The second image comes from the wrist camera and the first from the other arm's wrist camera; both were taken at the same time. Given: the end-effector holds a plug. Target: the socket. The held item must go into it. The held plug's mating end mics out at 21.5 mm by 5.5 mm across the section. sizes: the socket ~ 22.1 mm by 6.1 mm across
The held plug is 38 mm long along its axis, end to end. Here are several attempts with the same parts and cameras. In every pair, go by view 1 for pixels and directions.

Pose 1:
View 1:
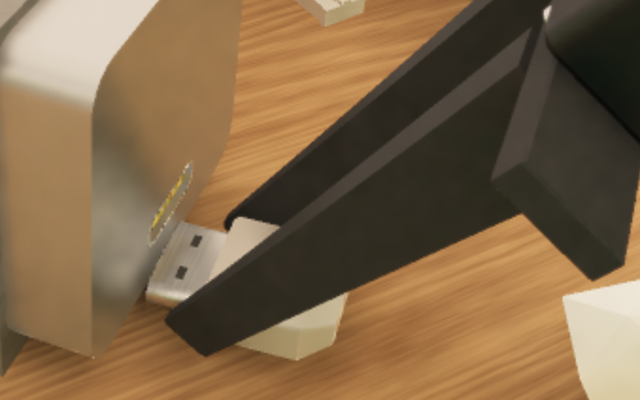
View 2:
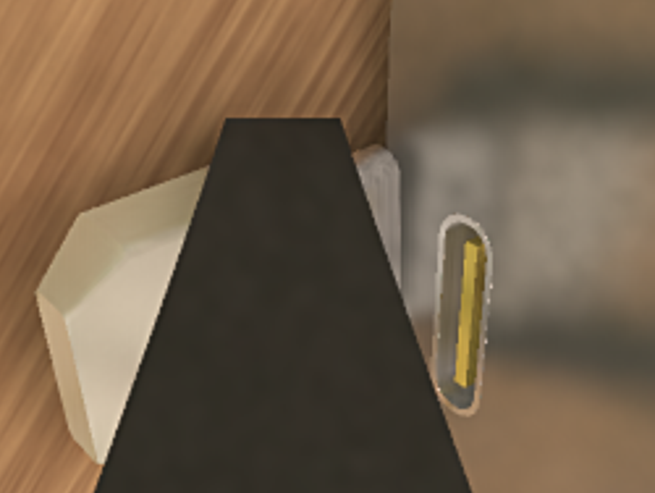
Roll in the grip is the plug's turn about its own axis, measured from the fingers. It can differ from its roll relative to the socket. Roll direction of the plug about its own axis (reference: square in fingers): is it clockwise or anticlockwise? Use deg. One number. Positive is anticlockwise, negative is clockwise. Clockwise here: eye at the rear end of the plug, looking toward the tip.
+0.1

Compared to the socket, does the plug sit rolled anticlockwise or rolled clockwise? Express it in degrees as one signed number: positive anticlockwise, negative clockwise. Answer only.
-0.5

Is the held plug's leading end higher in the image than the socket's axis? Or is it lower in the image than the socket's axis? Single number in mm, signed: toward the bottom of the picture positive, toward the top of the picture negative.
+12

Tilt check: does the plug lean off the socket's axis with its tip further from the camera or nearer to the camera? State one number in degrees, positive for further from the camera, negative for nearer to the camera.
-1.6
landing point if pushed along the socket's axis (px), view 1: (159,258)

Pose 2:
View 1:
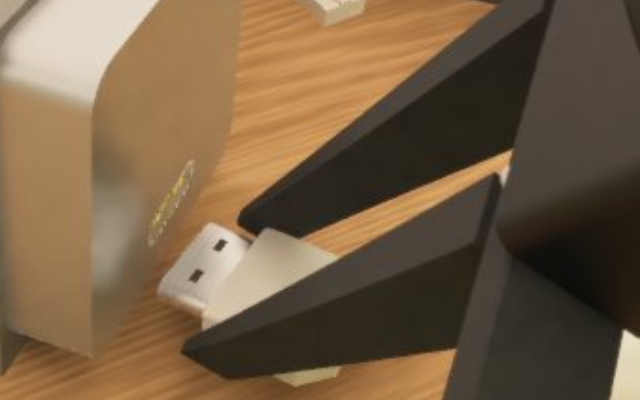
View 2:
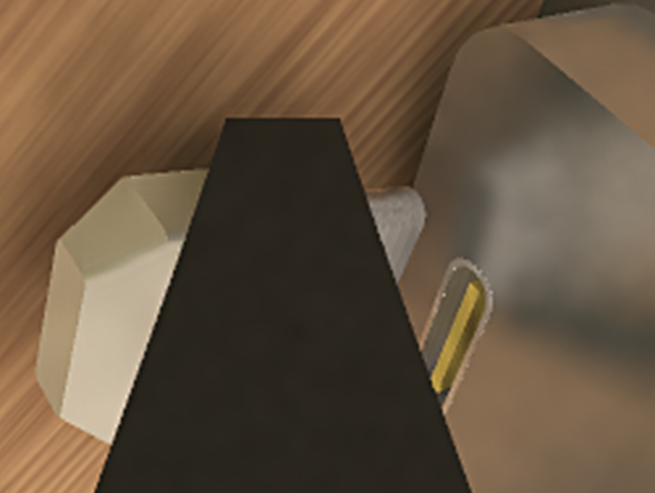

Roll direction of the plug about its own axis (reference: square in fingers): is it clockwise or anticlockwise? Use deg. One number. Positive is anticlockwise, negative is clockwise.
-15.9

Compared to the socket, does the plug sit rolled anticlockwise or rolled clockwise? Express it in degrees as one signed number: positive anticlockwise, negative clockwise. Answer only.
+1.8

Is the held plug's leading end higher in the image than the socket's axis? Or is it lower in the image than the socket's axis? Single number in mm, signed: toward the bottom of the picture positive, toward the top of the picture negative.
+10

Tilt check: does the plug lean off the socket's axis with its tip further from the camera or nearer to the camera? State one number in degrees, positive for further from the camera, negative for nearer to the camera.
+5.9
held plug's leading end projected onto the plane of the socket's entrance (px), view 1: (156,250)

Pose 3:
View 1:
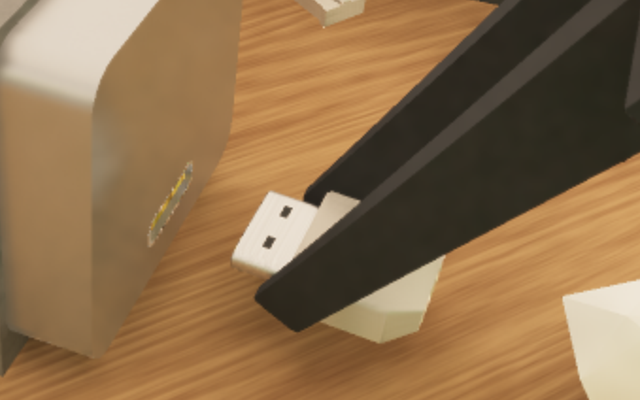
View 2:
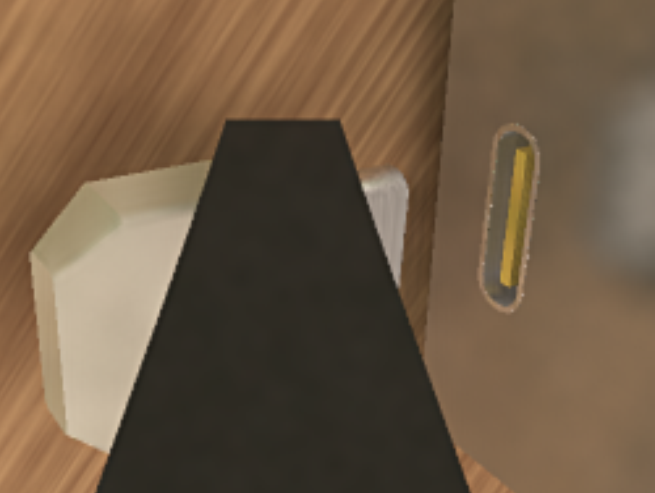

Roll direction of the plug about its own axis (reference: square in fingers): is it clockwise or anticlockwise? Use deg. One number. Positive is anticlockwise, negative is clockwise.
0.0

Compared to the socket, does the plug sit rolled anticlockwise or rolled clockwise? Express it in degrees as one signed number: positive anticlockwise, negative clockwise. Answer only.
0.0

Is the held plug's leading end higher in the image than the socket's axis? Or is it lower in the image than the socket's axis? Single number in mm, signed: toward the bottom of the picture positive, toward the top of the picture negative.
0

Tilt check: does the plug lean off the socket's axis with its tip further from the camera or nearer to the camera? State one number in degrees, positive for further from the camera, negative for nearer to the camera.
+0.8
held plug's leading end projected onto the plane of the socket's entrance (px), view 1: (171,203)

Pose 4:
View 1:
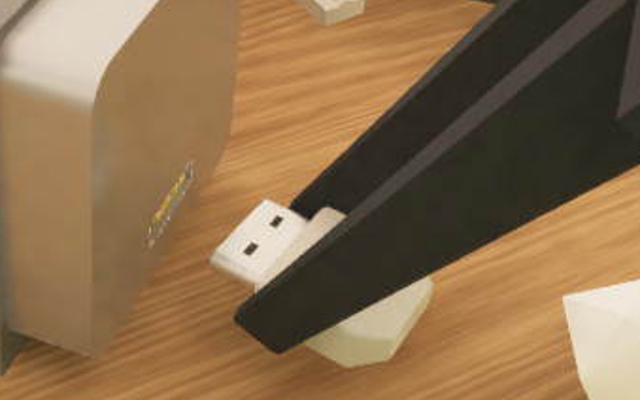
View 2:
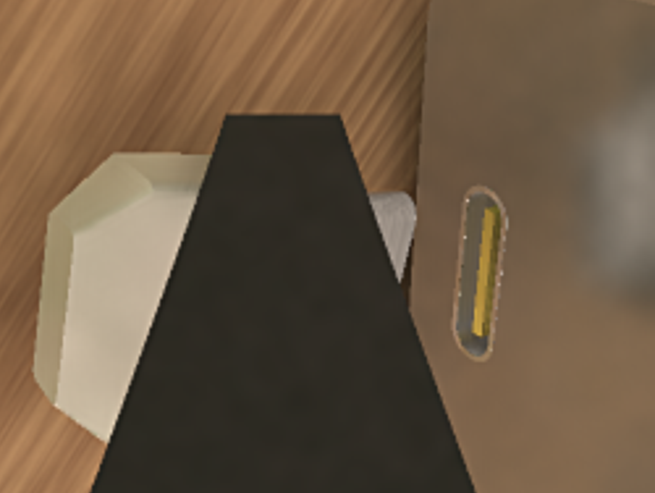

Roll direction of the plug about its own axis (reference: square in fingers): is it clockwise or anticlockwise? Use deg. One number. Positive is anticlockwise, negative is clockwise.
0.0

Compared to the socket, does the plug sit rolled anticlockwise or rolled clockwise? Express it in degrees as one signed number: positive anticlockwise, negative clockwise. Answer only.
-0.8

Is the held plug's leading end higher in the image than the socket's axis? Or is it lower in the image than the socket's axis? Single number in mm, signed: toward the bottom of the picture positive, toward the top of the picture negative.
+2

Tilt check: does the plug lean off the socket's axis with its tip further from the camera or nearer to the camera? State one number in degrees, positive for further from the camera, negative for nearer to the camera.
+8.7
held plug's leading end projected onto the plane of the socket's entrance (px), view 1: (162,209)

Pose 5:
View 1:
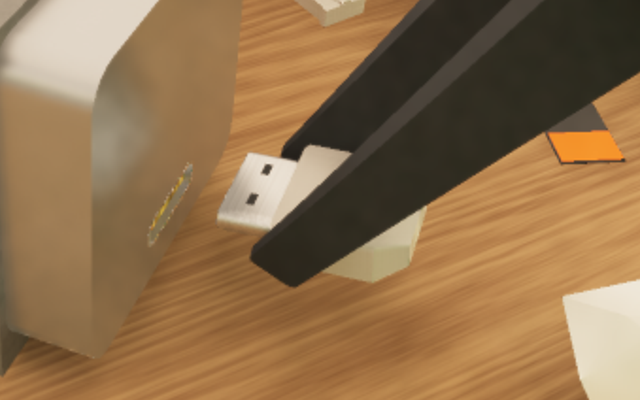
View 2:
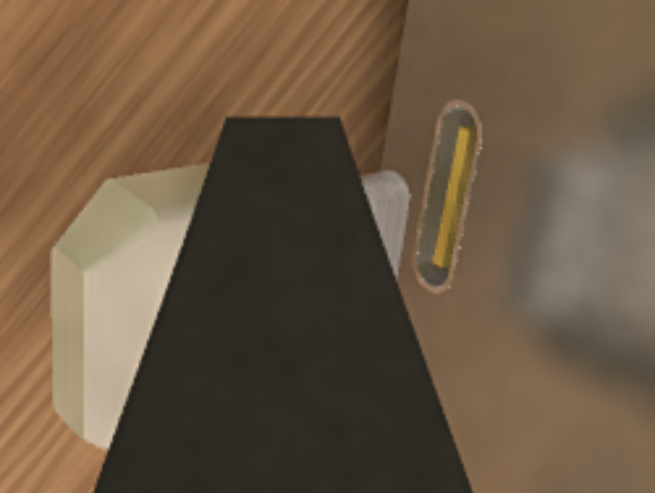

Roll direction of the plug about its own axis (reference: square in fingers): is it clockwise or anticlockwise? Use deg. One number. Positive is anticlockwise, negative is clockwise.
-0.7

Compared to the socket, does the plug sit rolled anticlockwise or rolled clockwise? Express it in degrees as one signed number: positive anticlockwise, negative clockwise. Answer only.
0.0

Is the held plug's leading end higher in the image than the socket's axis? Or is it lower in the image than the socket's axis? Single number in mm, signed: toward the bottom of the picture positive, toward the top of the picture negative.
-6

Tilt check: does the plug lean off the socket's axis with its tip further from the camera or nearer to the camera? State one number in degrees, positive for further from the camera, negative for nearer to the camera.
+3.0
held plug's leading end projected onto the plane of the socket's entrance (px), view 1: (181,173)
